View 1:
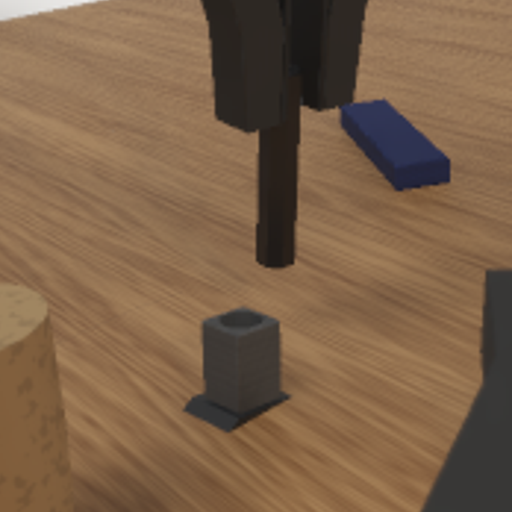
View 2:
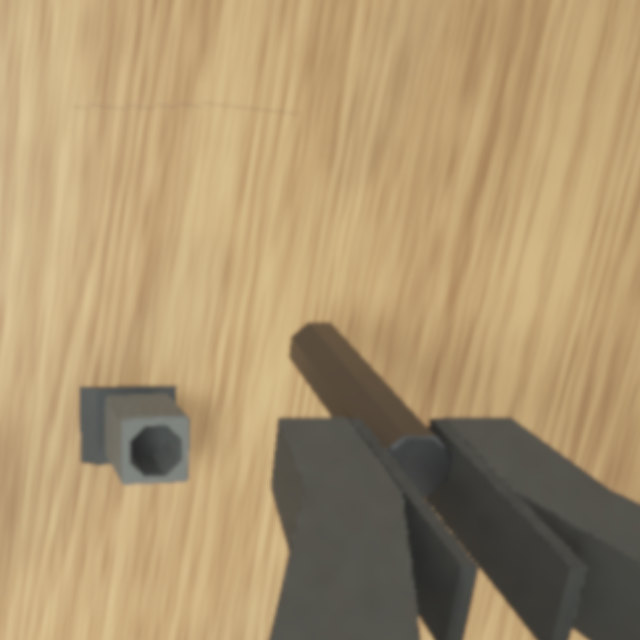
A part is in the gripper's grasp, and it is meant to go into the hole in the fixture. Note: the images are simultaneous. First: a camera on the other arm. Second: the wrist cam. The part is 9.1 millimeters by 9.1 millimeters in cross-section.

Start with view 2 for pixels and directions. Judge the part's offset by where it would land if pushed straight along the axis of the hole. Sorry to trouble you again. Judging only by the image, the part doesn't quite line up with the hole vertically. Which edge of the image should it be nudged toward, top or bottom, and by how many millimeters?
Bottom, 18.8 mm

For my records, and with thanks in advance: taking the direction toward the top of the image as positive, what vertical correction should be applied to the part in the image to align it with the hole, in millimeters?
-18.8 mm

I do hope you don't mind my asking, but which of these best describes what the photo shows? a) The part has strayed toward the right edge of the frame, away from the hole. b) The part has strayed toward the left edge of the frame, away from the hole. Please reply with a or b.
a

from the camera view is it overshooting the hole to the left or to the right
to the right

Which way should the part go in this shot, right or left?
It should go left.

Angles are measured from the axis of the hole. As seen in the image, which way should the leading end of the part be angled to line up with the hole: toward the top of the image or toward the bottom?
bottom

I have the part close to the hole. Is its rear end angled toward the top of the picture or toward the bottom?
Bottom

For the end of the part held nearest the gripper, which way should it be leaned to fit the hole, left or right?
right

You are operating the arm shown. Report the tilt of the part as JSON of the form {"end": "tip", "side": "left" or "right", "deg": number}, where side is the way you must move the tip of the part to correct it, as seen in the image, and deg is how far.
{"end": "tip", "side": "left", "deg": 4}
